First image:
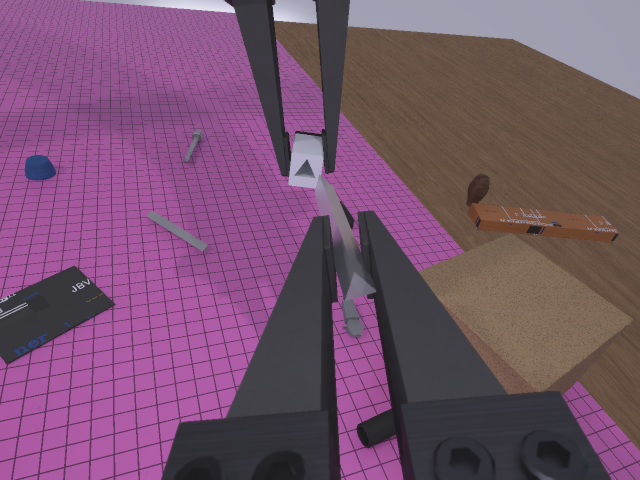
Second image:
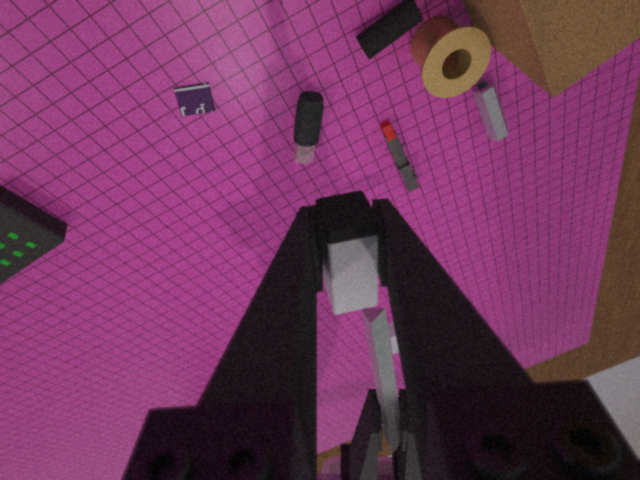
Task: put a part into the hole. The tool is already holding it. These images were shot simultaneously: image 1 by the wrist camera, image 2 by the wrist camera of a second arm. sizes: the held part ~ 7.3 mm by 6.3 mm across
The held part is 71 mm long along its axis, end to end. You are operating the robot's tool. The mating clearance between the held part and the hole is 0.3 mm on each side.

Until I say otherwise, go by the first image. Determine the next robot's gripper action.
Swing the part's rear end 6° left and 5° farther from the camera, pivoting on its tip. Turn it 23° clockwise, as seen from its rear end. Shift the part 6.4 mm left and 0.7 mm closer to the camera. Then slide it straight in.
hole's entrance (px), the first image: [305, 171]
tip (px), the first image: [322, 184]
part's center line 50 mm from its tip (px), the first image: [343, 245]
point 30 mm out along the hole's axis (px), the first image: [303, 205]
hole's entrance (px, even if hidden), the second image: [349, 292]
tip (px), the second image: [372, 313]
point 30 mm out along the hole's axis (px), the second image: [353, 356]
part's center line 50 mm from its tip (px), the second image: [388, 411]
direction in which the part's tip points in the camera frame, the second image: [-0.19, -0.80, -0.57]
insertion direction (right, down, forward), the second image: [-0.08, -0.76, -0.65]
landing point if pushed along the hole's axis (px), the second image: [372, 286]
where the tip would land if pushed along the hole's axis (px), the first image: [322, 173]

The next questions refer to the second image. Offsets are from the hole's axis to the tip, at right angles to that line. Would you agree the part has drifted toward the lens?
No

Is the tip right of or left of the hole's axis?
right

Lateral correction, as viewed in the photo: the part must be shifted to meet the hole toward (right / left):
Left

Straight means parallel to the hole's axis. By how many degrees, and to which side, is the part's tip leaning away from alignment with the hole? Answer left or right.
6 degrees, left

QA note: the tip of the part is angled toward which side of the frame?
Left
